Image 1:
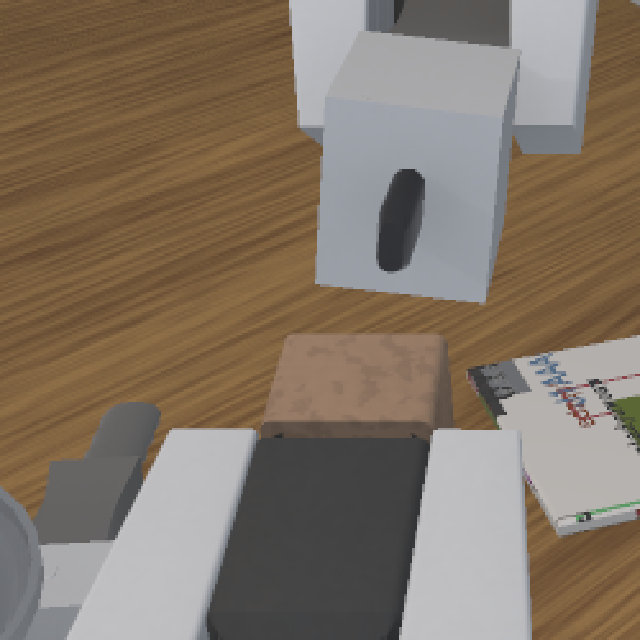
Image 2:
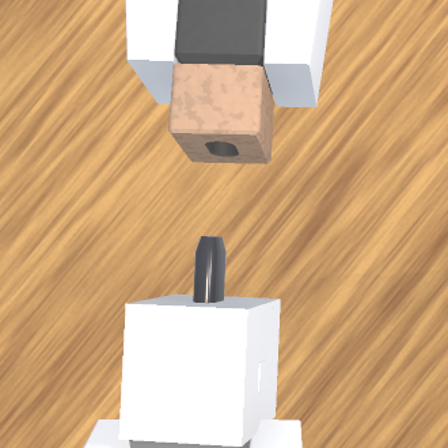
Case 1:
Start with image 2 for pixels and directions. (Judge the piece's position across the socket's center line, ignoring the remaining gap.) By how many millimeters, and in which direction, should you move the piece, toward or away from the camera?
4 mm away from the camera

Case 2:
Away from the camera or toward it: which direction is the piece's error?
Toward the camera.

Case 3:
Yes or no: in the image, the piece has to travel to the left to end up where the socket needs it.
No

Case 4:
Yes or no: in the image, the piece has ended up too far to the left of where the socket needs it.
Yes

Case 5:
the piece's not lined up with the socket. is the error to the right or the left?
to the left

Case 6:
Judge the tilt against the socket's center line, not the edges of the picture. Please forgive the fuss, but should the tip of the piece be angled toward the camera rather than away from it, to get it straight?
No

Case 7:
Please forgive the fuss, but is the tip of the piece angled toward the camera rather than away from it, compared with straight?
Yes
